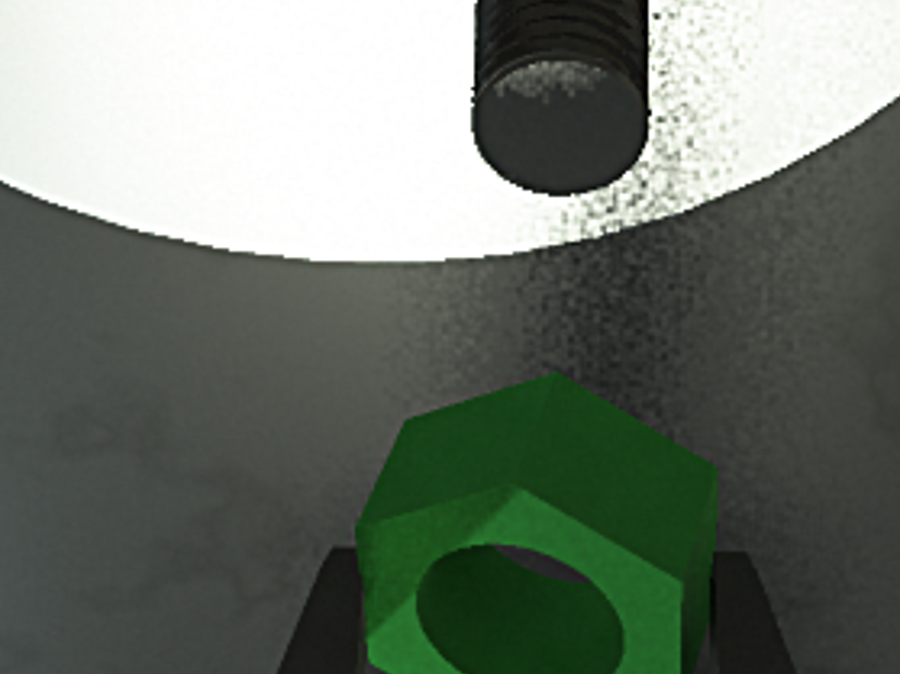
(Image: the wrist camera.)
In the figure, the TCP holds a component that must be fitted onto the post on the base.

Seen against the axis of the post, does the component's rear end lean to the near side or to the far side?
Near side

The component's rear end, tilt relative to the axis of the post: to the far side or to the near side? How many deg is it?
Near side, 2°

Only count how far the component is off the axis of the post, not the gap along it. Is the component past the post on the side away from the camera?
Yes

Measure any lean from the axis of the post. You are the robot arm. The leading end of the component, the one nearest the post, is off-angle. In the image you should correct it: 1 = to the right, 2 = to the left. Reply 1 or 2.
2
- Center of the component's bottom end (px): [563, 507]
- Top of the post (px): [560, 129]
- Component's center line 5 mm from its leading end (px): [538, 574]
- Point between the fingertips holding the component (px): [539, 567]
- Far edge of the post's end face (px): [559, 199]
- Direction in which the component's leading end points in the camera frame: [0.25, -0.64, 0.72]
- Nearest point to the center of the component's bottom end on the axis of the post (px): [557, 370]
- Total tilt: 14°
